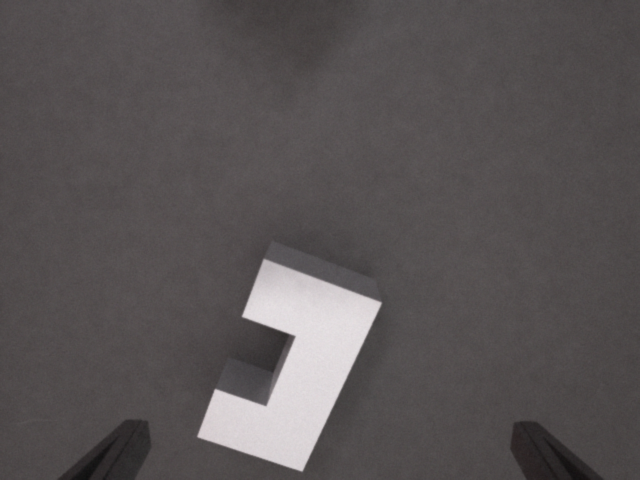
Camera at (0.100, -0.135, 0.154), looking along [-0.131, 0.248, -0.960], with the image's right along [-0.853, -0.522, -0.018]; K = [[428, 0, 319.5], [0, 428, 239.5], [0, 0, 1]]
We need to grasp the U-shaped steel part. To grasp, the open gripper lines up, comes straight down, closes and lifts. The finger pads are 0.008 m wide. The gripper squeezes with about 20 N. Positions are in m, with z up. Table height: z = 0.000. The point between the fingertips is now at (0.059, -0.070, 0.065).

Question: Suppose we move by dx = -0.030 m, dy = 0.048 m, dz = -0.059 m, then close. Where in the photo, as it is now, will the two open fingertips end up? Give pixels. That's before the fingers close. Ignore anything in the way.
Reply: (221, 445) and (436, 446)

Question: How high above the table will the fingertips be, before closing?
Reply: 0.006 m

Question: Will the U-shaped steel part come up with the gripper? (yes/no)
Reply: no
